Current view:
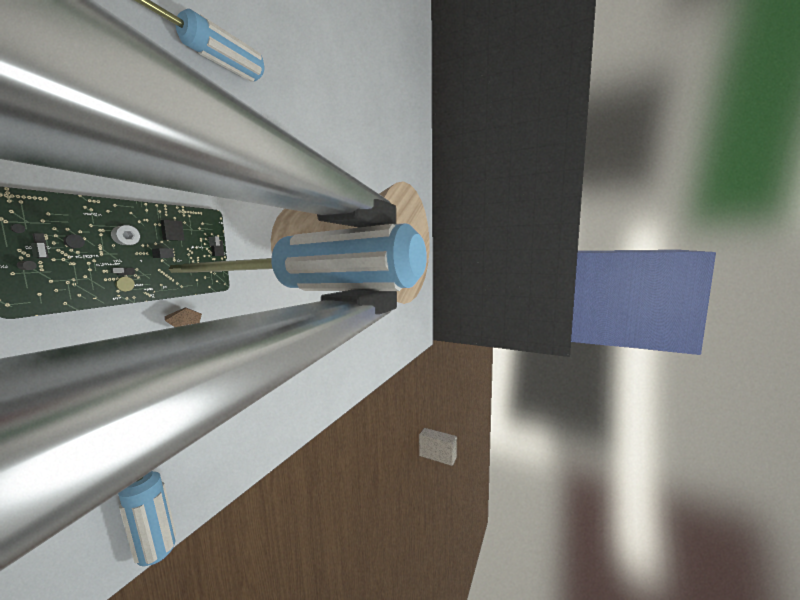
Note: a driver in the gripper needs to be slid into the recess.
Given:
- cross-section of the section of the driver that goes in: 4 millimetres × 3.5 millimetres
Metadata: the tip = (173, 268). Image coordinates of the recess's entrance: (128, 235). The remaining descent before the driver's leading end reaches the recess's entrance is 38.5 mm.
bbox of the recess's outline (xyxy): [123, 231, 133, 239]
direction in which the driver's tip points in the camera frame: [-0.89, -0.02, 0.46]
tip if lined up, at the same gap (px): (171, 232)
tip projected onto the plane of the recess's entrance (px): (130, 267)
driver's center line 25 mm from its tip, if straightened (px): (206, 269)
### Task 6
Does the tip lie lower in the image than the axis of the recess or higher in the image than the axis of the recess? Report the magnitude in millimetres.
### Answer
lower, 16.4 mm
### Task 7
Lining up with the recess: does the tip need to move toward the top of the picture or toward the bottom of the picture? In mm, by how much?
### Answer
up, 16.4 mm
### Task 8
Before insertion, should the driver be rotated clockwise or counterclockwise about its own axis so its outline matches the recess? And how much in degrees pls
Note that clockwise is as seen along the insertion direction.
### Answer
Hard to tell from this view: somewhere between 2° clockwise and 27° counterclockwise. A closer look or another angle would help.
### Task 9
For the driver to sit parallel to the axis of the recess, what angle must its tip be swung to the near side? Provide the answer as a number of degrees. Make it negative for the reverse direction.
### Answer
0
